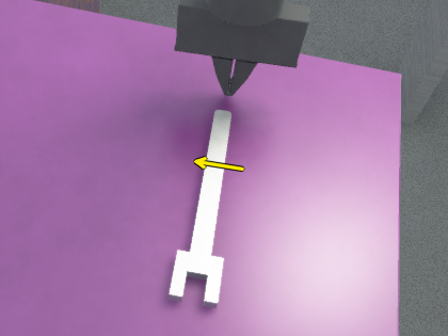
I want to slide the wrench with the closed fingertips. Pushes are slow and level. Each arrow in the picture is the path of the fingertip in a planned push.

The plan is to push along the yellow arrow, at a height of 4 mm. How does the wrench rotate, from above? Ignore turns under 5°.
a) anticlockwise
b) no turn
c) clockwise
a
